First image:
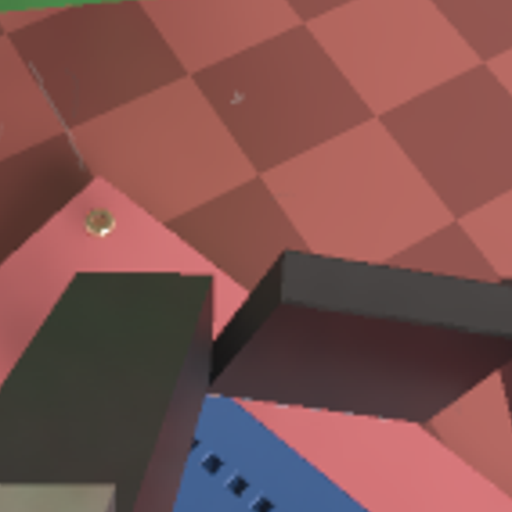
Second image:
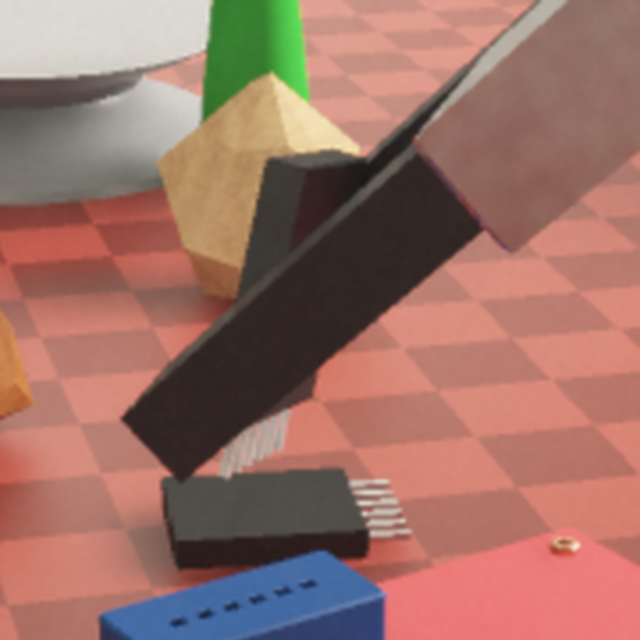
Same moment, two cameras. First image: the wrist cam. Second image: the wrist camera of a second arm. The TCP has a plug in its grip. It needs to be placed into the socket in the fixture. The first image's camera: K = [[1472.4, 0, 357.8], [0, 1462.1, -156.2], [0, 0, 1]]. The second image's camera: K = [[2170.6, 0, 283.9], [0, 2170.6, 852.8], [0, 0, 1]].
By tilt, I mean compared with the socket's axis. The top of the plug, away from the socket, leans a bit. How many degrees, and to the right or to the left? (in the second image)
13° to the right
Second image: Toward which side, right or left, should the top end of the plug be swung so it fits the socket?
left
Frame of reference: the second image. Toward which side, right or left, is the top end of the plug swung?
right
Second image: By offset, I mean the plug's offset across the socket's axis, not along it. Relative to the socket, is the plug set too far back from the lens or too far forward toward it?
Too far back from the lens, 6.9 mm.
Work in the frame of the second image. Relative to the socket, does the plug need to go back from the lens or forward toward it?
Forward toward the lens, 6.9 mm.
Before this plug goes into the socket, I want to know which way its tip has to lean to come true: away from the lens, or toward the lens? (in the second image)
Away from the lens
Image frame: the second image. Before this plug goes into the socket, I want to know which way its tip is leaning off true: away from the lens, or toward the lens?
Toward the lens
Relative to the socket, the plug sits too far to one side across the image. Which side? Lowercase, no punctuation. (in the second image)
right
